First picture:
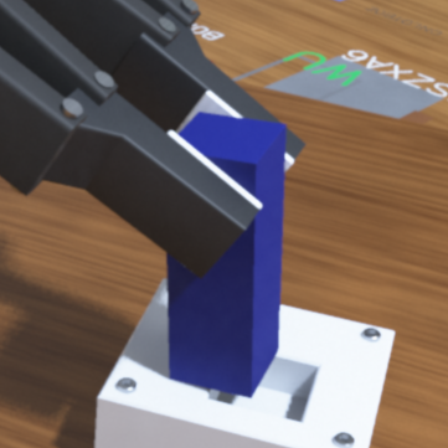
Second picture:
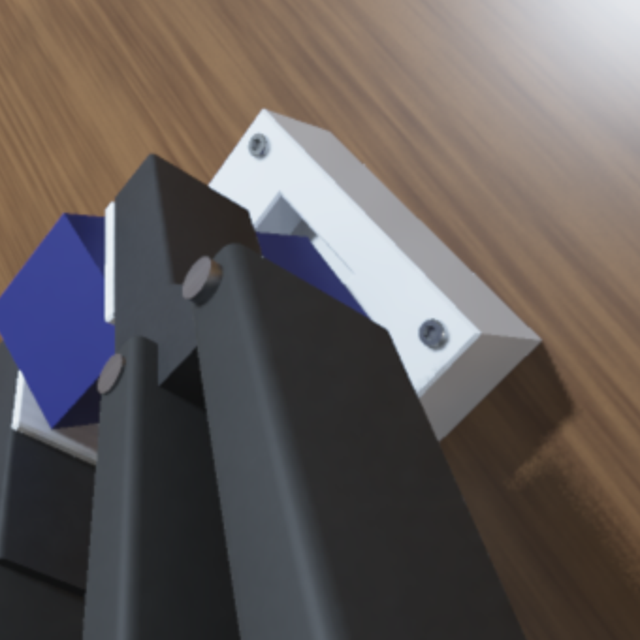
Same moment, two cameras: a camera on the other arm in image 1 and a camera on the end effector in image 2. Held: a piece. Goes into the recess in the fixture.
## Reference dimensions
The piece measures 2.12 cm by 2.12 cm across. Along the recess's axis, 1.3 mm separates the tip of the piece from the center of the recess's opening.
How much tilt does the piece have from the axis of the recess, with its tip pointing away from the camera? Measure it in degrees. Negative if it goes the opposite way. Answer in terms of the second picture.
4
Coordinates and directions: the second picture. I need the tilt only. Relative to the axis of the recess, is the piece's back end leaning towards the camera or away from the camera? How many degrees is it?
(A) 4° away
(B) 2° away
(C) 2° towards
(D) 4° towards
D
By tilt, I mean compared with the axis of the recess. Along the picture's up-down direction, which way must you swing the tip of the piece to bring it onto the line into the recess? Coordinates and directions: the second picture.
Downward
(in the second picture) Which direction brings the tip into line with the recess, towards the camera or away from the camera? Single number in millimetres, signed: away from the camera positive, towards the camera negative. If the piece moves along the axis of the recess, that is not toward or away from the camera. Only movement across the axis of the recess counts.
7.9
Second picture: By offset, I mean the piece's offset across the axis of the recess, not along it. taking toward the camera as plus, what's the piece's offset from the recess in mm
+7.9 mm
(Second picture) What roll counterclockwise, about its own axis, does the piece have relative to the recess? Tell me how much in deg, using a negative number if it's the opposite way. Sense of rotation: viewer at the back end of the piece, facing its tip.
-6
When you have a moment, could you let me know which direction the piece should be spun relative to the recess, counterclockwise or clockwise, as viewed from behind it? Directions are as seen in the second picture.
Counterclockwise
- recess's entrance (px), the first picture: [264, 380]
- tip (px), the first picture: [224, 364]
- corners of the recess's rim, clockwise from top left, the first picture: [229, 342], [319, 364], [301, 421], [206, 397]
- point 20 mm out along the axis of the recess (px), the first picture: [274, 314]
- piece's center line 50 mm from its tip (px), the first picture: [225, 187]
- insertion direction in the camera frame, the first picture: [-0.06, 0.84, 0.53]
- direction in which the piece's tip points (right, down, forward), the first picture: [0.04, 0.86, 0.50]
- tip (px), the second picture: [302, 316]
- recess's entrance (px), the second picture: [277, 277]
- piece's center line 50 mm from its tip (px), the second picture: [120, 320]
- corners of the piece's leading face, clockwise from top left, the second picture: [307, 236], [376, 324], [297, 396], [237, 309]
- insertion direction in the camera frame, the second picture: [0.73, 0.09, 0.68]
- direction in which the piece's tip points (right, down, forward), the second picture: [0.68, 0.02, 0.73]
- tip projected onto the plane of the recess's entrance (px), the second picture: [306, 317]
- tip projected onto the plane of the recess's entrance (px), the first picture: [224, 369]
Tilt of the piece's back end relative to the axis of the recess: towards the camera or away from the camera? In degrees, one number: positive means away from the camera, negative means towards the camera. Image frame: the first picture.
1
